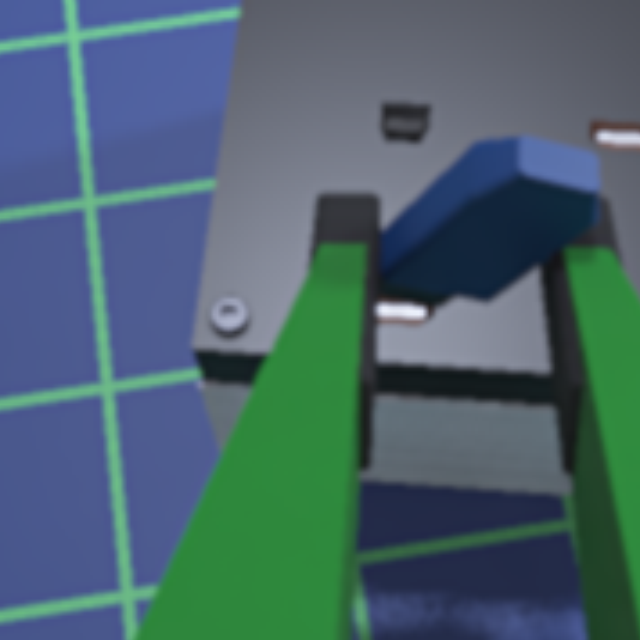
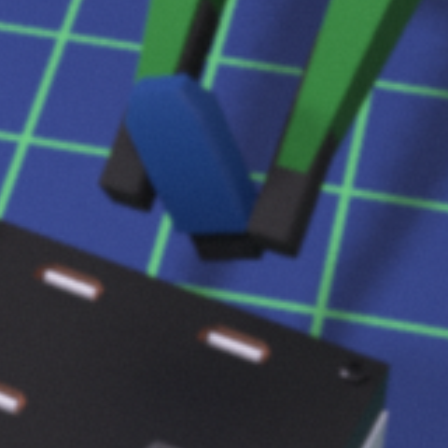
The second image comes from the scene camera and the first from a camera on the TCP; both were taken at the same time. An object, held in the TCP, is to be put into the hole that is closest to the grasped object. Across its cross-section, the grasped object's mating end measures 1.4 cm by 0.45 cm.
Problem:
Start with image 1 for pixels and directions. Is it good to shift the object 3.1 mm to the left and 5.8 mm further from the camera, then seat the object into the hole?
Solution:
Not yet. Swing the object's upper end 25° to the left and 2° further from the camera, pivoting on its leading end. Roll it 3° clockwise, as seen from its upper end. Then make that move, and push it straight in.
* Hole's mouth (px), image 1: [389, 308]
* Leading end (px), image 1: [409, 289]
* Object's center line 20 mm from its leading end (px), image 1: [473, 235]
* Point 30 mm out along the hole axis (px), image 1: [388, 218]
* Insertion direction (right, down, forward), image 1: [0.03, 0.42, 0.91]
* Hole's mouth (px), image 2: [235, 342]
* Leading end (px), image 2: [235, 254]
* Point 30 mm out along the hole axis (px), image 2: [241, 241]
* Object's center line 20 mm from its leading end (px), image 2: [200, 177]
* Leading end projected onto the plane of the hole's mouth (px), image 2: [231, 318]
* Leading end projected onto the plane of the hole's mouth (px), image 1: [408, 342]

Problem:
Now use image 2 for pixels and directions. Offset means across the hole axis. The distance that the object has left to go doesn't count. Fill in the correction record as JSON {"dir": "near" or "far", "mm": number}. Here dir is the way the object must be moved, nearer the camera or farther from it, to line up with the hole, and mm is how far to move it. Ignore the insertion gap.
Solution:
{"dir": "near", "mm": 6.5}

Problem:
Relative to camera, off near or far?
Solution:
Far
